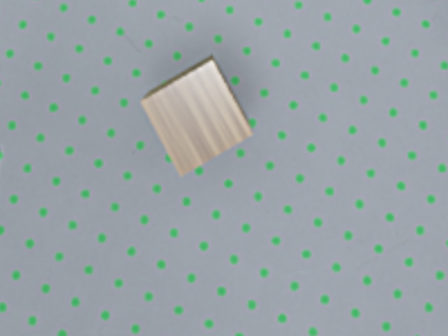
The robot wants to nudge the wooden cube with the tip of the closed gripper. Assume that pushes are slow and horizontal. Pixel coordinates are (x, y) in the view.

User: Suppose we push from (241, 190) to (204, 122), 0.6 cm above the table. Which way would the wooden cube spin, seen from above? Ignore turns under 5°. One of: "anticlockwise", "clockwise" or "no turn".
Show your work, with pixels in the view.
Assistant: In the view, it goes mostly up.
The center of mass is at (197, 111).
The push's line passes through the center of mass.
Pushing up, through the center of mass, slides it with almost no turn.
Answer: no turn
